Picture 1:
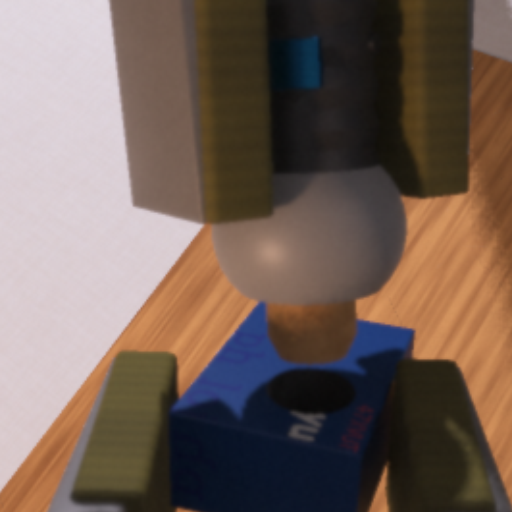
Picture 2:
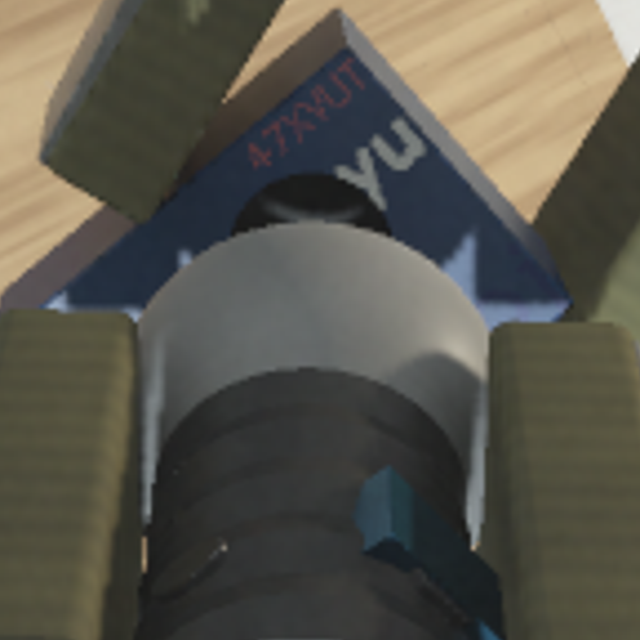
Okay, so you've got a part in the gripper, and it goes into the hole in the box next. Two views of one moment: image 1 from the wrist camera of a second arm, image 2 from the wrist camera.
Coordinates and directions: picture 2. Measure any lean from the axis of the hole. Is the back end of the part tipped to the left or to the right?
left
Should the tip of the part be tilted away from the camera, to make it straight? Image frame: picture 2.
Yes
